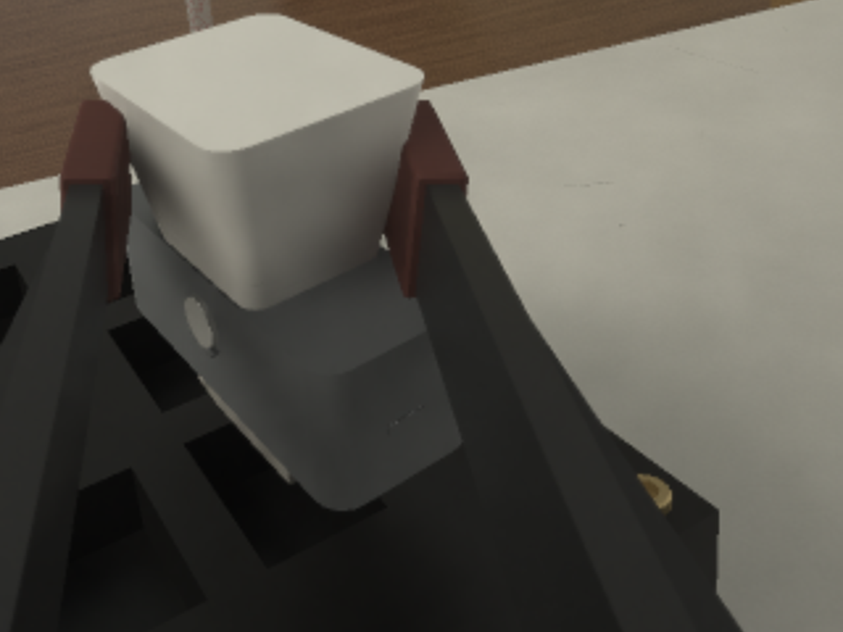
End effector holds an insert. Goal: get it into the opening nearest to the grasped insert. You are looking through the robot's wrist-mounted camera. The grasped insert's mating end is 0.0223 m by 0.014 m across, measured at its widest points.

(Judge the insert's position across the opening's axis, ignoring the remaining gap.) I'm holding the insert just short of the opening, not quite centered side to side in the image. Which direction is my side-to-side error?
Rightward.
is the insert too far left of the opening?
no
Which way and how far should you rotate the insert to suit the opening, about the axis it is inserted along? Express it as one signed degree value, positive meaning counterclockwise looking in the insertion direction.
-4.6°
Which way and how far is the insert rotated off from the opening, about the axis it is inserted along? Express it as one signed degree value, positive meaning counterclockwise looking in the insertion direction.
+4.6°
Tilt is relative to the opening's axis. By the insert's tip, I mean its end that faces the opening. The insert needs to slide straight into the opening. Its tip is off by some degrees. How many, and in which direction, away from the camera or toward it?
2.2 degrees, away from the camera.
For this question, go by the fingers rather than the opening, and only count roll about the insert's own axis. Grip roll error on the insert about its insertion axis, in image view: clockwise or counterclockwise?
counterclockwise
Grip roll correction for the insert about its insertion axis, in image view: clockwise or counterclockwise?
clockwise
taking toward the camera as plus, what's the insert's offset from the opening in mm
-5 mm
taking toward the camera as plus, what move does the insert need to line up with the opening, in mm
+5 mm
